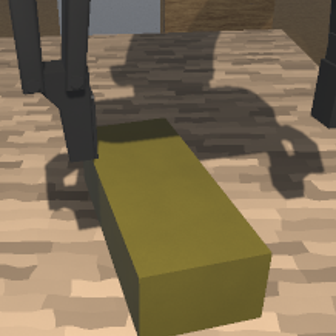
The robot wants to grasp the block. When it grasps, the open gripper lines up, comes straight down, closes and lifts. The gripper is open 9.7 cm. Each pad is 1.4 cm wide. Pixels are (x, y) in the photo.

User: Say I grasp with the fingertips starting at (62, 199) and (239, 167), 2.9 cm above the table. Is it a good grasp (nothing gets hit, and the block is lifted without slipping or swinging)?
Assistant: Yes.
